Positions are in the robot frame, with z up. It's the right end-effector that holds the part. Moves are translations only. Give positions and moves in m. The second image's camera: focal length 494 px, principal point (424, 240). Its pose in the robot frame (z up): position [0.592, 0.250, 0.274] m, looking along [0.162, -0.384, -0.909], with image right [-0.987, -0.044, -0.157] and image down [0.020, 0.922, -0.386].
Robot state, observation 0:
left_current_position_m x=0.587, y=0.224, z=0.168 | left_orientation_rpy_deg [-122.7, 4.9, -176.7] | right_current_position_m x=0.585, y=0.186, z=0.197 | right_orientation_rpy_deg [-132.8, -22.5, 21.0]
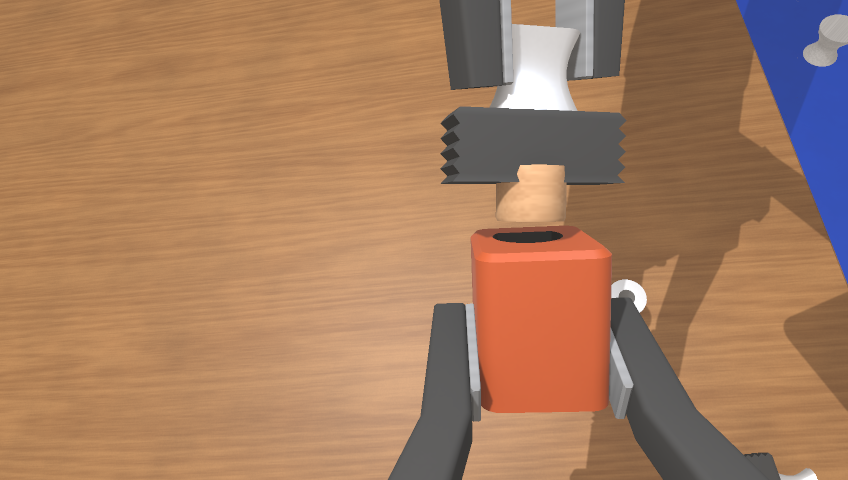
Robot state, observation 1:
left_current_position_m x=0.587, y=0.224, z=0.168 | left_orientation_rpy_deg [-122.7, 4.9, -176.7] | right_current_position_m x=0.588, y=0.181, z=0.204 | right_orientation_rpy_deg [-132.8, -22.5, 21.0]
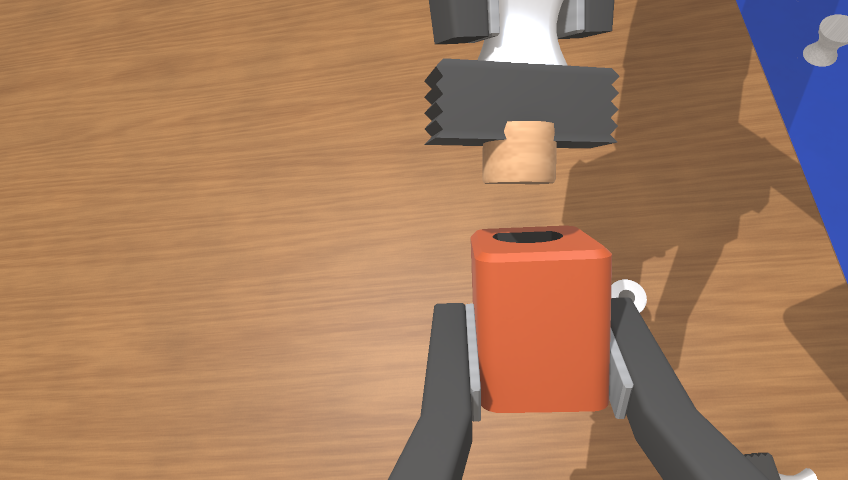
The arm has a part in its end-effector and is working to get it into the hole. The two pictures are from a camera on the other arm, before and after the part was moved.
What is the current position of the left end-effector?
x=0.587, y=0.224, z=0.168
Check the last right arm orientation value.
[-132.8, -22.5, 21.0]
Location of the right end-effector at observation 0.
x=0.585, y=0.186, z=0.197
